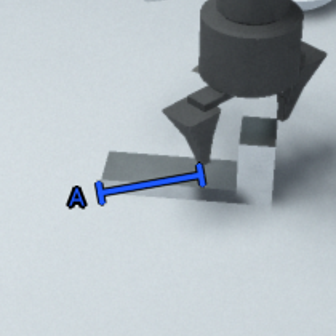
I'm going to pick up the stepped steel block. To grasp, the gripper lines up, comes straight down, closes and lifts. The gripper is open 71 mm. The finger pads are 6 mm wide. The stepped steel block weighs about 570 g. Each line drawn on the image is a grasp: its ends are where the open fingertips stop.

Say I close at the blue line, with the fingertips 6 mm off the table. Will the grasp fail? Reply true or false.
true
